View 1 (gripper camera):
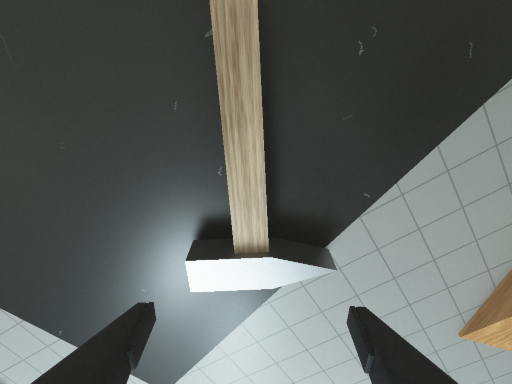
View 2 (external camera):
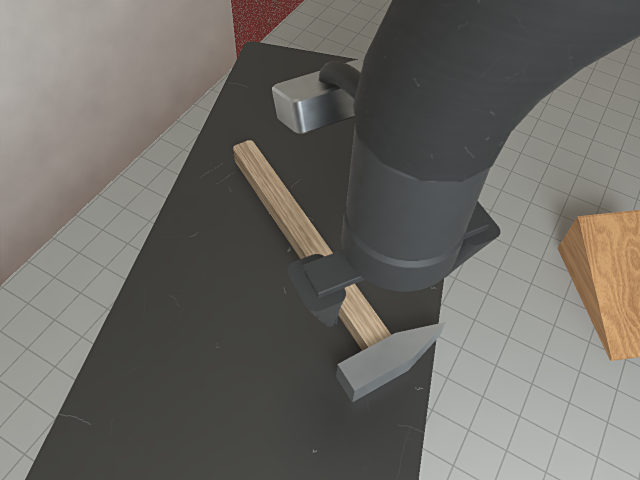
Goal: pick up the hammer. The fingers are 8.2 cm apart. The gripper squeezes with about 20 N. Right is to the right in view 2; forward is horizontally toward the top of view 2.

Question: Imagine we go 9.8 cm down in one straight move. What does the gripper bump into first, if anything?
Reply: The table
